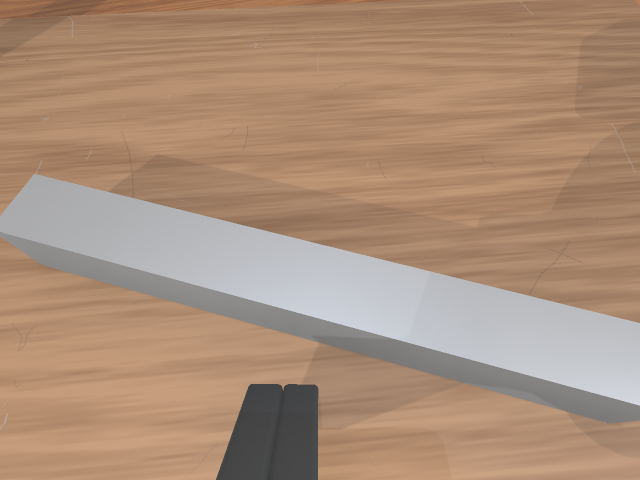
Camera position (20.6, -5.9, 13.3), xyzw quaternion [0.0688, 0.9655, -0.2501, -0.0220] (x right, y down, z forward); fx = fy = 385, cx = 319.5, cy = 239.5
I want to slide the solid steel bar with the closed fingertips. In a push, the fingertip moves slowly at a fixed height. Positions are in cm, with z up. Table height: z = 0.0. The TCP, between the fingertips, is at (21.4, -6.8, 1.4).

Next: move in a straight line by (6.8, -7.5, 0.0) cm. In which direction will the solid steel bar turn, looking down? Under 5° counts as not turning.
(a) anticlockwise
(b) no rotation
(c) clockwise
c
